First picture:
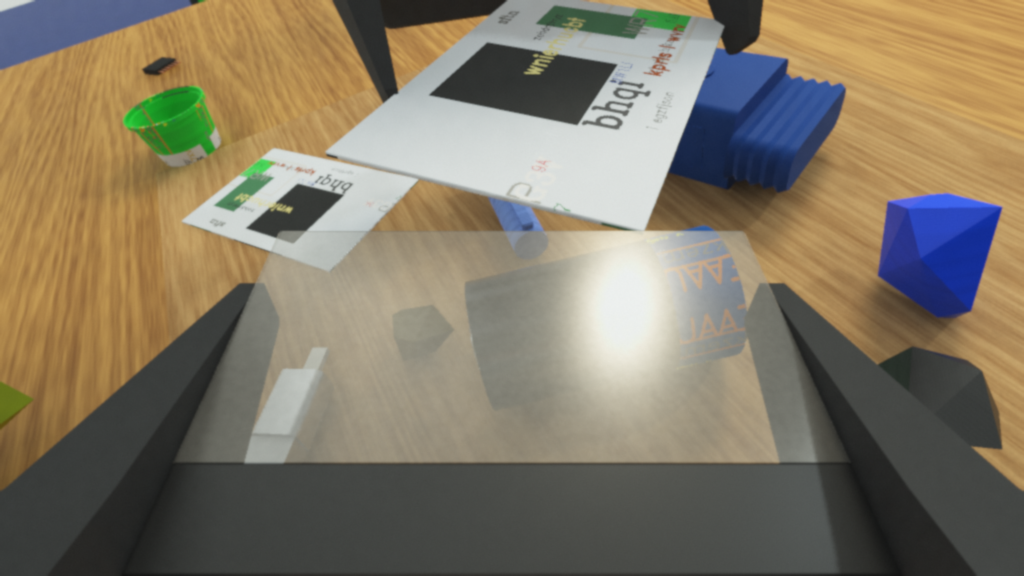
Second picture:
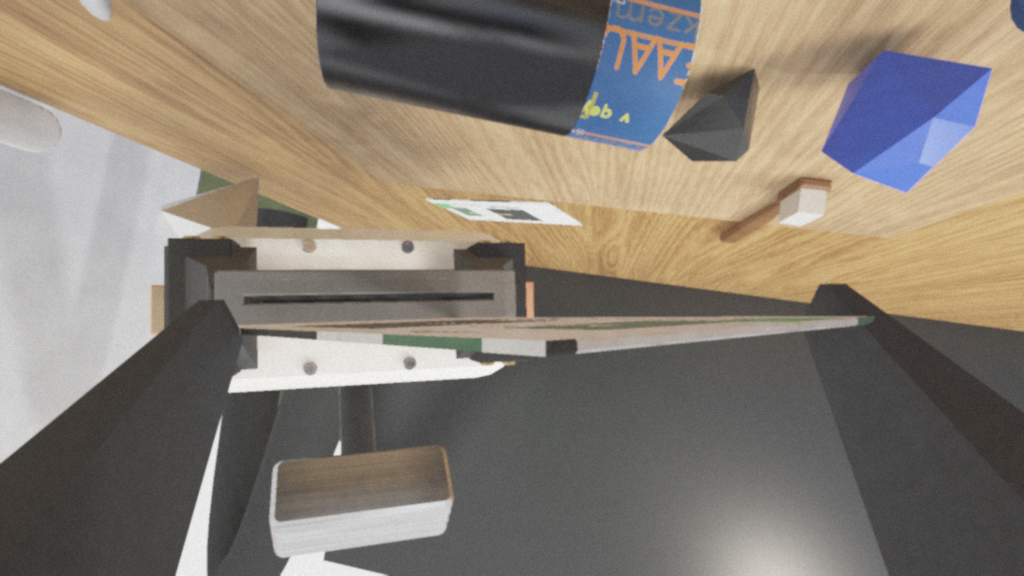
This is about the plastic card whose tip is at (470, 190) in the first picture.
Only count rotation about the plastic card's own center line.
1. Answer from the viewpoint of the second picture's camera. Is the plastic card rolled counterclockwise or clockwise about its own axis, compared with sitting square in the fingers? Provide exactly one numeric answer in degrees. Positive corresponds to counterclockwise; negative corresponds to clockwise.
0
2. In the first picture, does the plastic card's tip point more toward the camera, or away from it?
Toward
